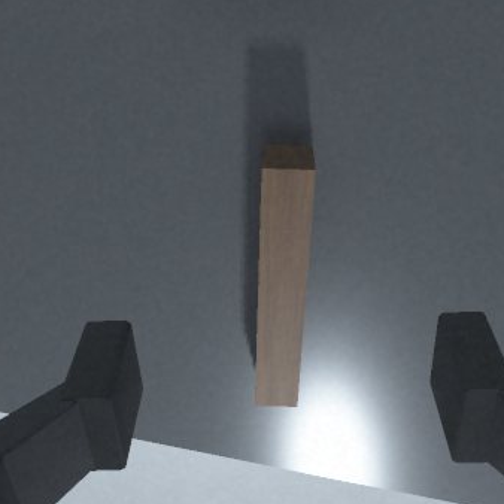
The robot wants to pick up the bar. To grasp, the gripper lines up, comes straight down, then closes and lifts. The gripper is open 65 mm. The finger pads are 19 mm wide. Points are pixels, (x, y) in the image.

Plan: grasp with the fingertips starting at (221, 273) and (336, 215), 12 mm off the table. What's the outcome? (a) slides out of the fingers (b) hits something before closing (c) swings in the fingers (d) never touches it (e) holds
e
